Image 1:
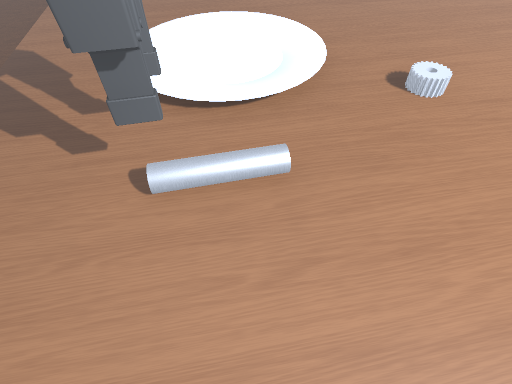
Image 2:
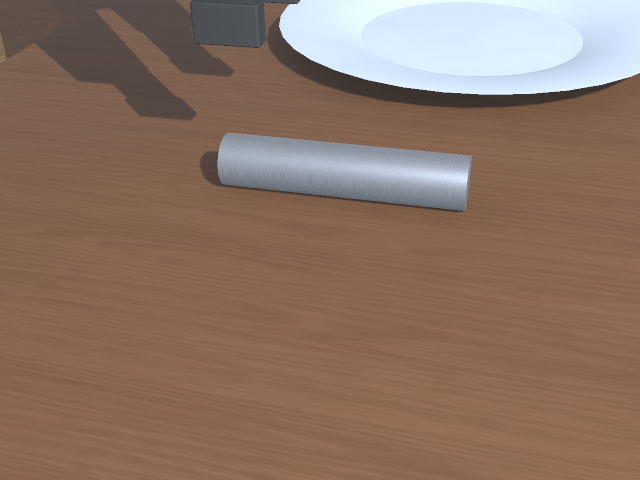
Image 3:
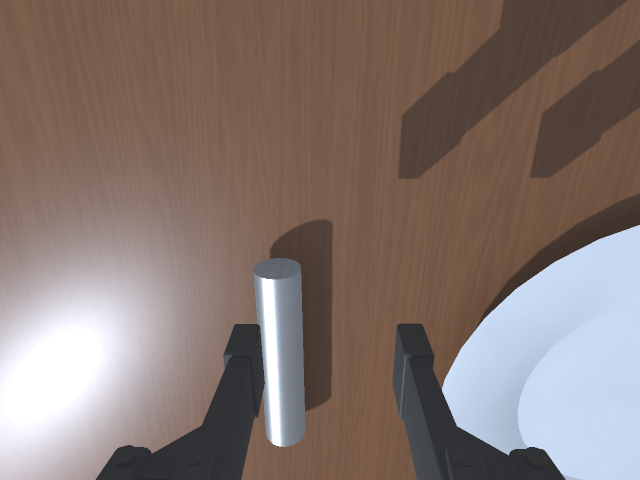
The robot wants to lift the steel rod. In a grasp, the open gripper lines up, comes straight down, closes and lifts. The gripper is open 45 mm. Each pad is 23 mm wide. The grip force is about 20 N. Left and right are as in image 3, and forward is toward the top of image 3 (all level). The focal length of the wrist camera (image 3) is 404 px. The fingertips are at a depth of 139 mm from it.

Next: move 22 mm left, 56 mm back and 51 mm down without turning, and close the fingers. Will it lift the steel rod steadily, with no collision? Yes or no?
Yes

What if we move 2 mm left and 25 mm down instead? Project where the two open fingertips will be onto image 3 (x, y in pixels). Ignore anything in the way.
(265, 314) and (378, 314)

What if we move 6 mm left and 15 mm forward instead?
(243, 317) and (380, 316)

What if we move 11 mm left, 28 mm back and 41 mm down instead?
(256, 346) and (352, 346)

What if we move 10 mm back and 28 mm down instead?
(274, 329) and (381, 329)

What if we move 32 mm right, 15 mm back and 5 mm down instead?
(353, 379) and (476, 380)

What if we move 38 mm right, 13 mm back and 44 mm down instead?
(361, 316) and (461, 316)
